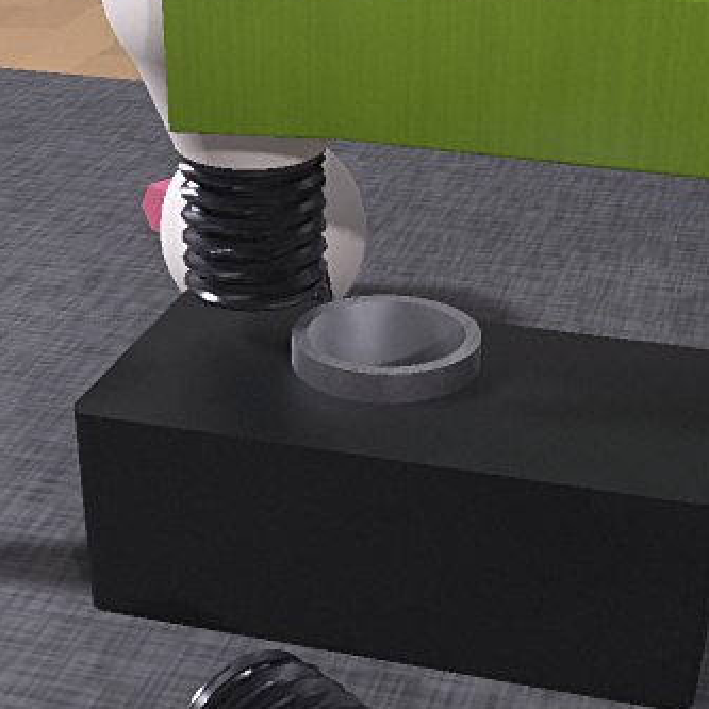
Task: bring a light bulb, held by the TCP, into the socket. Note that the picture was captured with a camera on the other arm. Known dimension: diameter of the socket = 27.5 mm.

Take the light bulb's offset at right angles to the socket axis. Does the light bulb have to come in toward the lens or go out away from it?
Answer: in

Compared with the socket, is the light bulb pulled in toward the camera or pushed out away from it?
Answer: Pushed out

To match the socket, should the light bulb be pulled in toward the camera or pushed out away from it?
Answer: Pulled in

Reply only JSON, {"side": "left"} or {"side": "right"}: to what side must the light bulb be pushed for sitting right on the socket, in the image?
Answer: {"side": "right"}

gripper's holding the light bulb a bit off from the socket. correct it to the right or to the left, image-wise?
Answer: to the right

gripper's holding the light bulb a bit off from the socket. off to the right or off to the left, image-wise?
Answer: to the left
